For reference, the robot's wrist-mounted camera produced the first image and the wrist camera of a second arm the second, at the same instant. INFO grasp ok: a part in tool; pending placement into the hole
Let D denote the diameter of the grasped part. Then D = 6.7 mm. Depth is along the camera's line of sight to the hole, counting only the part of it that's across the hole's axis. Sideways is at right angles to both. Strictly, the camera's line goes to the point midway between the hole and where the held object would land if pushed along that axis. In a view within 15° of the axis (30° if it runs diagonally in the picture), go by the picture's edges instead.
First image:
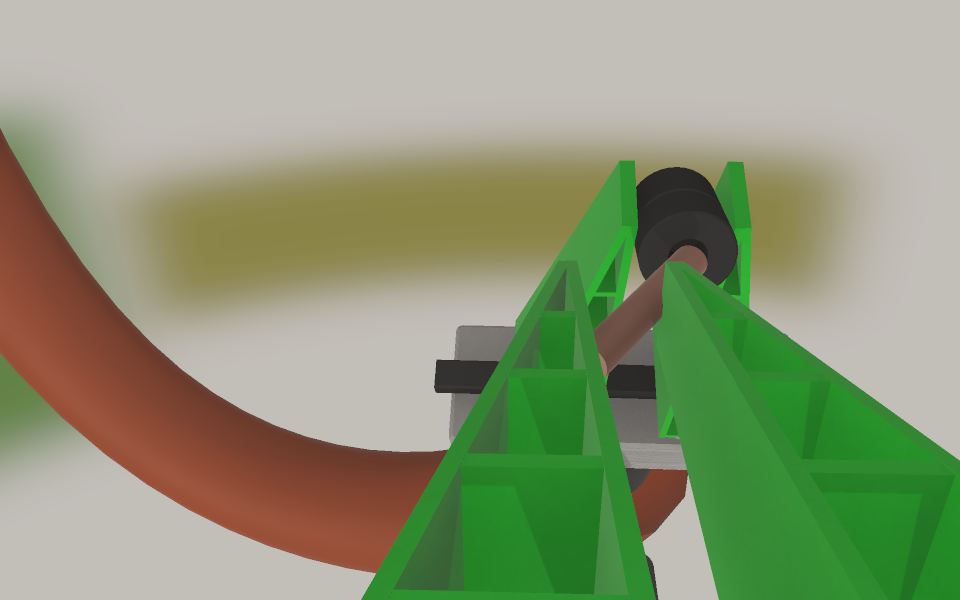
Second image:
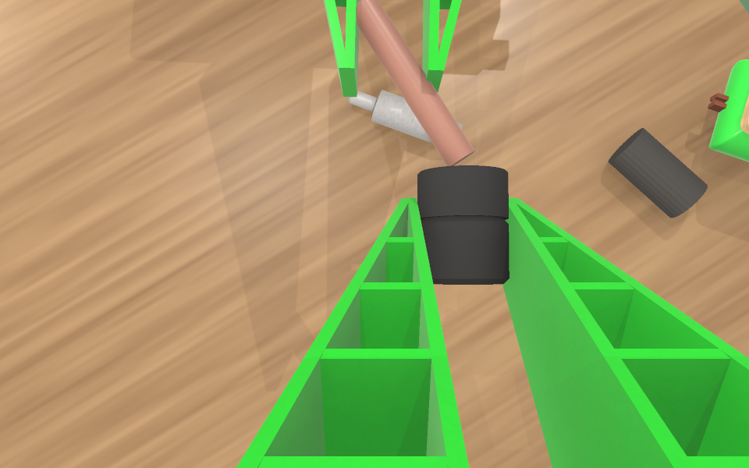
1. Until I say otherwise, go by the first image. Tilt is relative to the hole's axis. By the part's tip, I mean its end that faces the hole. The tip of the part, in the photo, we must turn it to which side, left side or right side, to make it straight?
left
